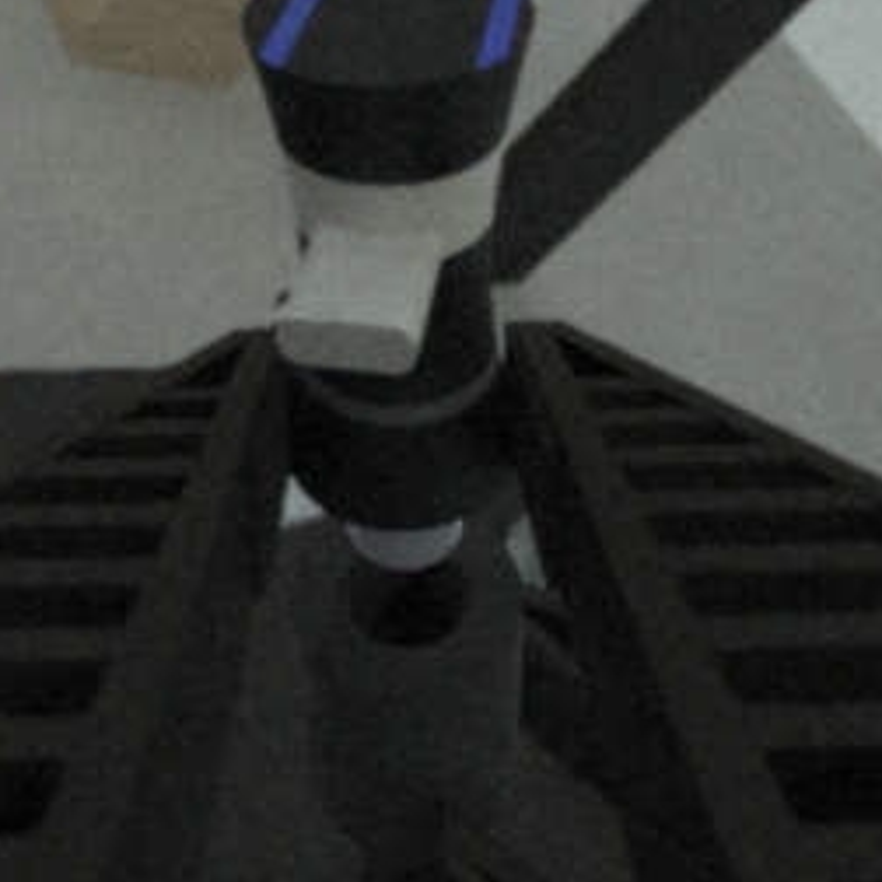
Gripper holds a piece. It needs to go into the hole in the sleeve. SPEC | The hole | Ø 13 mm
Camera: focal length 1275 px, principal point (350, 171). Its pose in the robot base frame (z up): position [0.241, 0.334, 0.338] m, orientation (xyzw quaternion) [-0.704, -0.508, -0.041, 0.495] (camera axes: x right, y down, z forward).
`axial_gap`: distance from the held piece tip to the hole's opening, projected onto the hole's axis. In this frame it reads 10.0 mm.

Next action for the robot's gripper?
It's lined up and straight, so push it straight in.
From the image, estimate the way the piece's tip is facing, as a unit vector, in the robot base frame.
[0.41, 0.44, -0.80]
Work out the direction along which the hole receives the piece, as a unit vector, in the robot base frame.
[0.41, 0.44, -0.80]
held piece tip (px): (404, 525)
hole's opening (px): (407, 591)
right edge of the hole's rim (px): (469, 590)
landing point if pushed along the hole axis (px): (406, 590)
